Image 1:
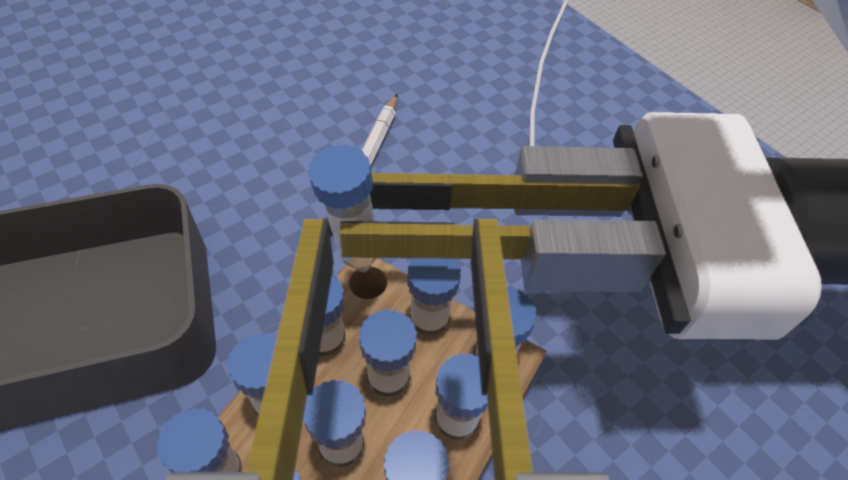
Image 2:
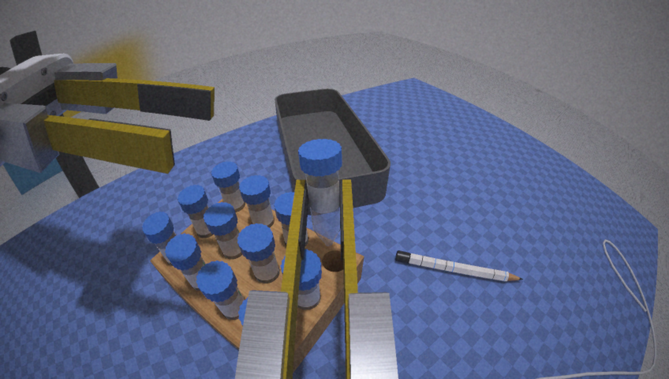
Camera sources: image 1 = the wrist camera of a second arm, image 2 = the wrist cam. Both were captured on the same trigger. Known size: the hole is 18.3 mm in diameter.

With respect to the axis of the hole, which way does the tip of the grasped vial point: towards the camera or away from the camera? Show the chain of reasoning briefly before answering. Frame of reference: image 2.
Tip at (328, 243)
50 mm back along its center line: (322, 181)
If it were straight, that would be at (327, 185)
The difference has a component of 5.2 px away from the camera
At about 1.22 px/mm, that's 5.2 / 1.22 = 4.3 mm
Its top leans asin(4.3 / 50) = 5° that way, so its tip points towards the camera
=> Towards
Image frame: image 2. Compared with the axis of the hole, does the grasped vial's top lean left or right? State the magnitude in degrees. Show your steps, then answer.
Tip at (328, 243)
50 mm back along its center line: (322, 181)
If it were straight, that would be at (327, 185)
The difference has a component of 4.9 px left
At about 1.87 px/mm, that's 4.9 / 1.87 = 2.6 mm
Its top leans asin(2.6 / 50) = 3° that way, so its tip points right
=> Left, 3°
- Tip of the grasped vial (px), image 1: (363, 268)
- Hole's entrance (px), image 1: (368, 282)
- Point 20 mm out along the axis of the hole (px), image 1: (366, 258)
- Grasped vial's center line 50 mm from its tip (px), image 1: (347, 201)
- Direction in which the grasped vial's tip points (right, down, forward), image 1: [0.04, 0.54, 0.84]
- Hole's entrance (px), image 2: (334, 261)
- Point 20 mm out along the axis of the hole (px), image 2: (335, 243)
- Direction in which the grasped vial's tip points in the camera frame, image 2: [0.05, 0.80, 0.60]
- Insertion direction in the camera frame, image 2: [0.00, 0.75, 0.67]
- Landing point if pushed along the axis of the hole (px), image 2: (329, 259)
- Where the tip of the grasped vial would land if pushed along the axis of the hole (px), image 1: (365, 289)
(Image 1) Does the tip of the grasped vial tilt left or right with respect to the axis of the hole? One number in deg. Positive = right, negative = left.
5
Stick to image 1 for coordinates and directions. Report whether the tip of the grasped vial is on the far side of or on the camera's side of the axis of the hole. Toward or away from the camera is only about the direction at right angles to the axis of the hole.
Camera's side
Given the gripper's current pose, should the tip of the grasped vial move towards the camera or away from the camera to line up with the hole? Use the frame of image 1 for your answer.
Away
